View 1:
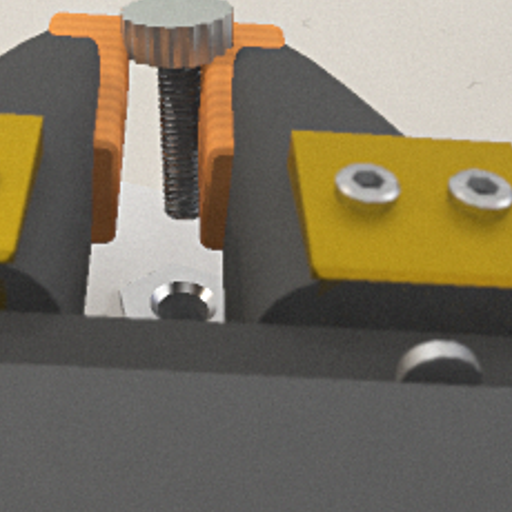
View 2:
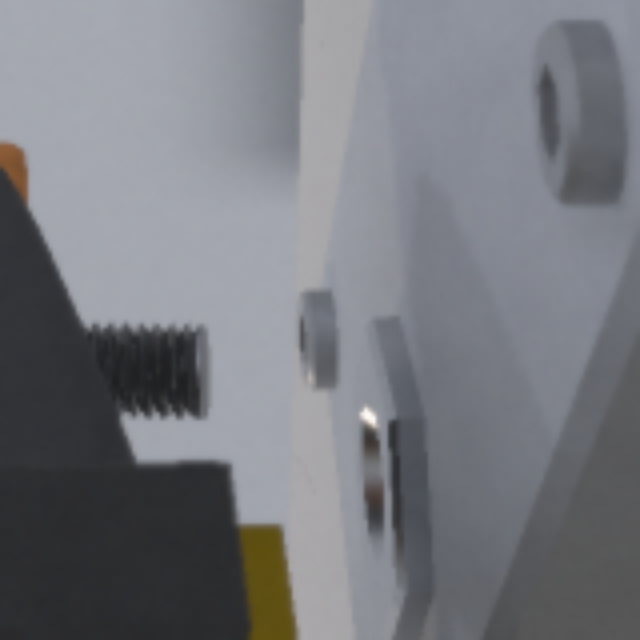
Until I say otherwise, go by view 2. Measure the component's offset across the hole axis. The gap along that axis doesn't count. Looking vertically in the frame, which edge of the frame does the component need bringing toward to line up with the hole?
The bottom edge
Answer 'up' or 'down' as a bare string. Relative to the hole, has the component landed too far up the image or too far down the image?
up
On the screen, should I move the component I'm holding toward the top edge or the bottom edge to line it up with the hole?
bottom
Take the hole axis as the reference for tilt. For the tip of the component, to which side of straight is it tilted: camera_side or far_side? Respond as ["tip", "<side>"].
["tip", "camera_side"]
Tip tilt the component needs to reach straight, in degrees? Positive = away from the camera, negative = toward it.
+10°
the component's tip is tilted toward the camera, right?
yes
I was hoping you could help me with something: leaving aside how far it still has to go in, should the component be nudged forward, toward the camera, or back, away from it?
forward
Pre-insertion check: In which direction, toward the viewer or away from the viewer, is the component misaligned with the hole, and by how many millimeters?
Away from the viewer, 5 mm
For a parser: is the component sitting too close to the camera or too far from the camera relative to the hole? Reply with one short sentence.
It is too far from the camera.
